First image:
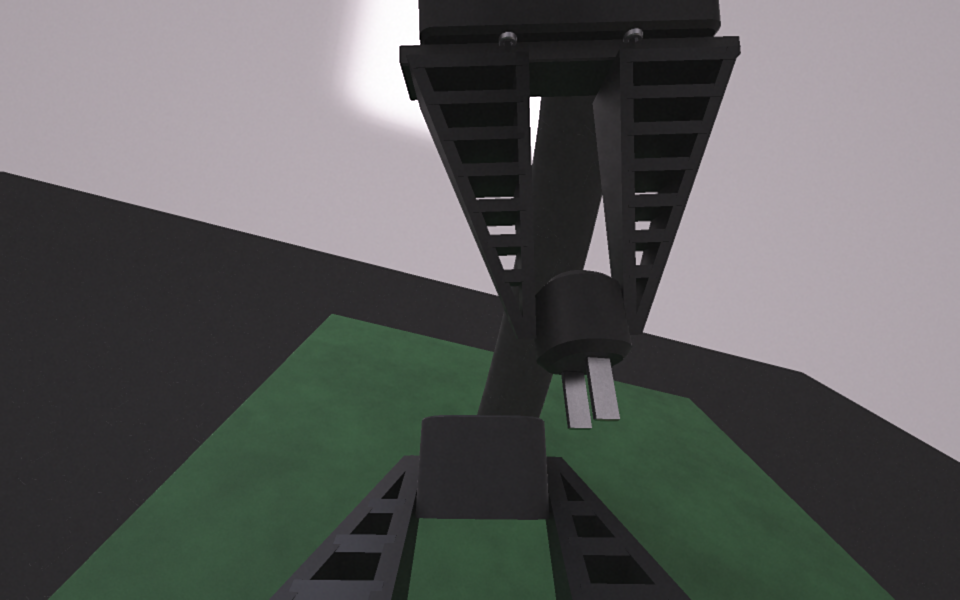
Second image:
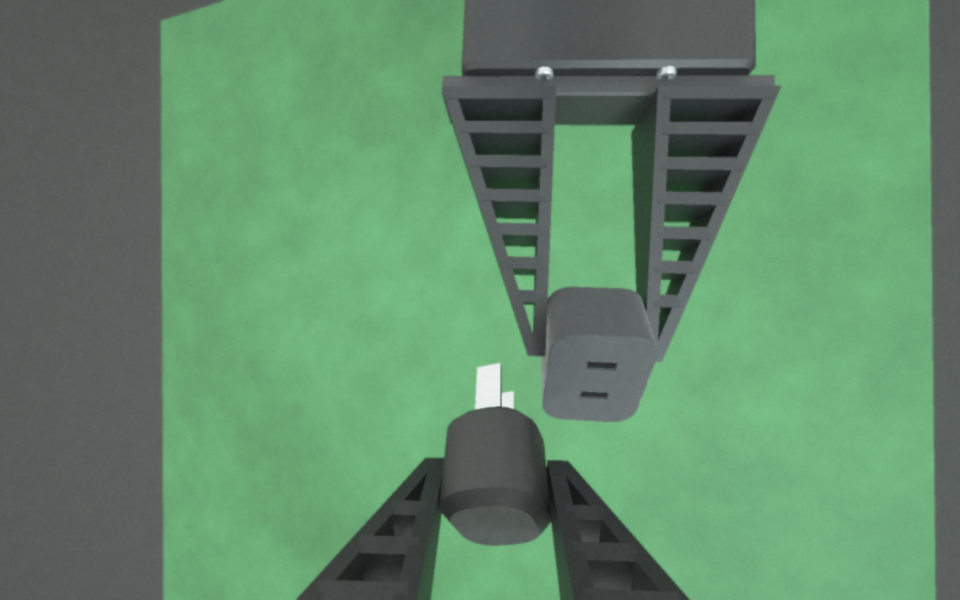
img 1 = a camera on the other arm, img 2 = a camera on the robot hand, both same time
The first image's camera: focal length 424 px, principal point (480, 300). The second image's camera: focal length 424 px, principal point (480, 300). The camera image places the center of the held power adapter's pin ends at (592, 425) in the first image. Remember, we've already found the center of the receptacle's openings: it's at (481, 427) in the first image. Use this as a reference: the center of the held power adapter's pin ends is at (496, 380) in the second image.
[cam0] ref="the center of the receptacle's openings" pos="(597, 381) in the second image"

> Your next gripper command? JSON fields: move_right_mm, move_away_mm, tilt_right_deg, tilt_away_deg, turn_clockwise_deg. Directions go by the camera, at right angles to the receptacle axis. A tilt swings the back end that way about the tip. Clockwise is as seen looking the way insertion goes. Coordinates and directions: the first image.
{"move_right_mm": -27.3, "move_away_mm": -4.1, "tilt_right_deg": 3, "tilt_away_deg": 0, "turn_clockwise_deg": 18}

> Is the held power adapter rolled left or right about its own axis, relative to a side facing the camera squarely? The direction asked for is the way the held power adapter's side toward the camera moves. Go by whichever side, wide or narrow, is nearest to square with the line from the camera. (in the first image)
right

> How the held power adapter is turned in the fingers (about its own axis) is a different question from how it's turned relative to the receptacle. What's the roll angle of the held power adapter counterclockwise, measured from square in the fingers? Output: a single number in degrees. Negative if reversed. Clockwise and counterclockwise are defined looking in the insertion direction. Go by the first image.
18
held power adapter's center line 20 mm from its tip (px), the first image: (581, 349)
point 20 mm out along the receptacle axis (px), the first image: (482, 350)
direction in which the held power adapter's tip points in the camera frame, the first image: [0.03, 0.90, -0.43]
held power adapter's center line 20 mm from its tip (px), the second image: (496, 446)
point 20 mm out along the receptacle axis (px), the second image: (608, 448)
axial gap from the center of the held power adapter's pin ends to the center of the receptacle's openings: 0.8 mm
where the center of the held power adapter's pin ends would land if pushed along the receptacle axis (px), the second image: (496, 378)
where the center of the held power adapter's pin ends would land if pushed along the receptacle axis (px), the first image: (593, 429)

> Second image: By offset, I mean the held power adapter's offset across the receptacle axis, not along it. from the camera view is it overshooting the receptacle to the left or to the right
to the left

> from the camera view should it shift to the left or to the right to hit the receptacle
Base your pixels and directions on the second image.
to the right
